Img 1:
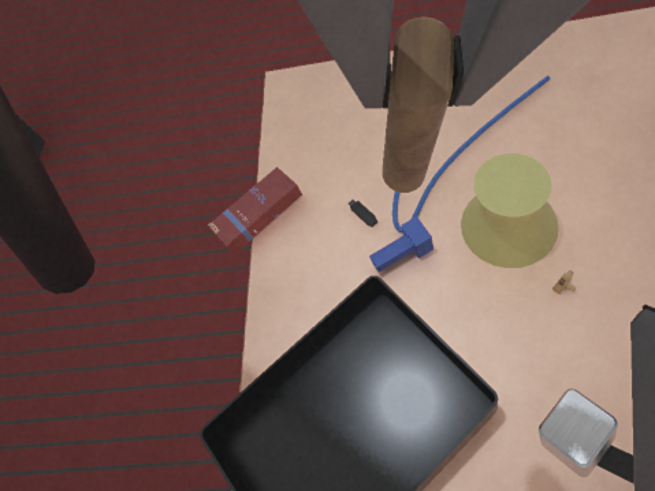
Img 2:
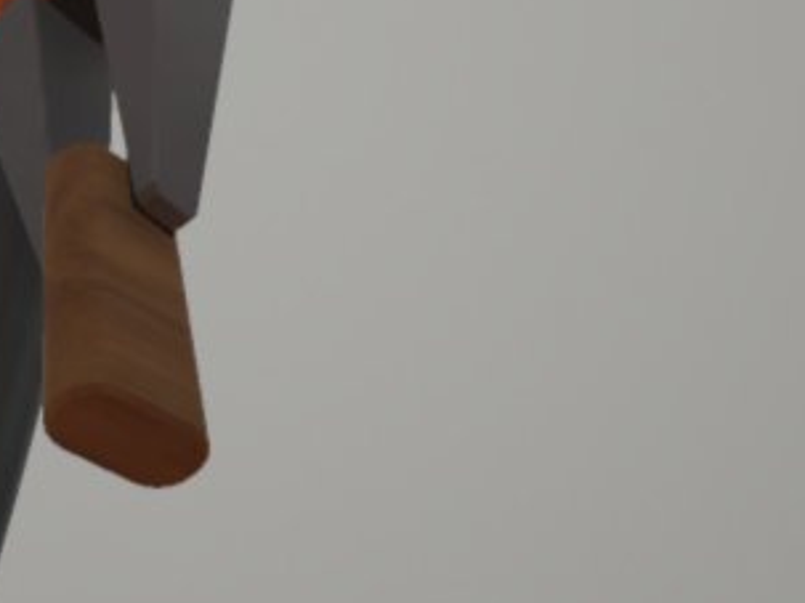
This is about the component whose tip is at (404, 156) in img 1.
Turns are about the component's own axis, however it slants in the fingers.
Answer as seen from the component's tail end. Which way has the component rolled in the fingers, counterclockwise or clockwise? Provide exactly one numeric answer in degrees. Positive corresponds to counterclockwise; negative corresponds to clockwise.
-7
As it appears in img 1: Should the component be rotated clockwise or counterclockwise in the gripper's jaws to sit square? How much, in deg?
counterclockwise, 7°
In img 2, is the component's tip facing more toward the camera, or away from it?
toward
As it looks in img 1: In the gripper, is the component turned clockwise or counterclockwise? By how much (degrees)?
clockwise, 7°
